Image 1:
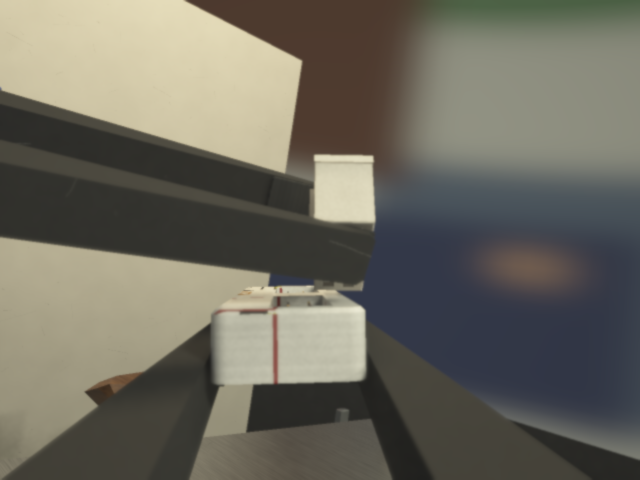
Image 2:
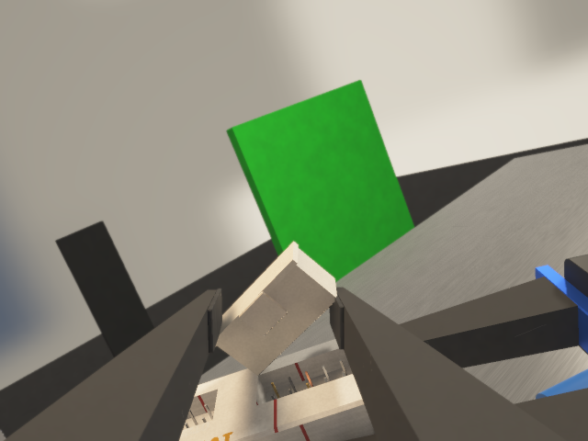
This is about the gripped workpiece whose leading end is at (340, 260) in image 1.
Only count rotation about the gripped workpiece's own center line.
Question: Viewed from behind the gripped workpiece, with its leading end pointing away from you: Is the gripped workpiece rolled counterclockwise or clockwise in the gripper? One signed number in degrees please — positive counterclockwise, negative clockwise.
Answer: -5
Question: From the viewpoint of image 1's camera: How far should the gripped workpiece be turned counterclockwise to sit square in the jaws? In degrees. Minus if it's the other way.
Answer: -5
